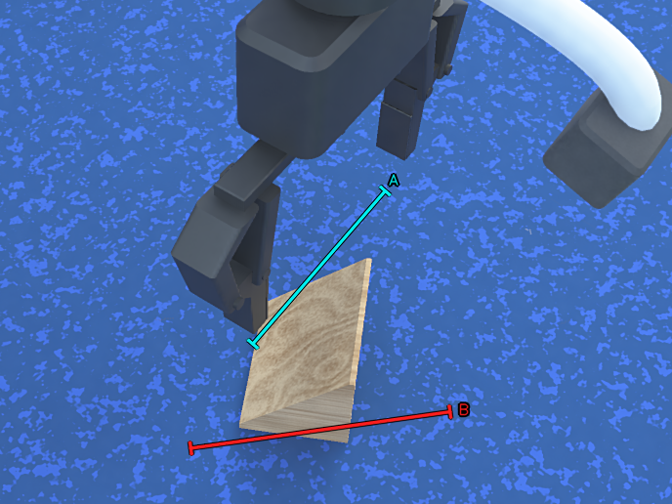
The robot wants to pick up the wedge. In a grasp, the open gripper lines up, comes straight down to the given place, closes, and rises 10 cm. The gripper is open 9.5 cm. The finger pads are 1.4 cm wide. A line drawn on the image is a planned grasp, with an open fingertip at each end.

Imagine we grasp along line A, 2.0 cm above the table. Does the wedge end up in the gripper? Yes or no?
No
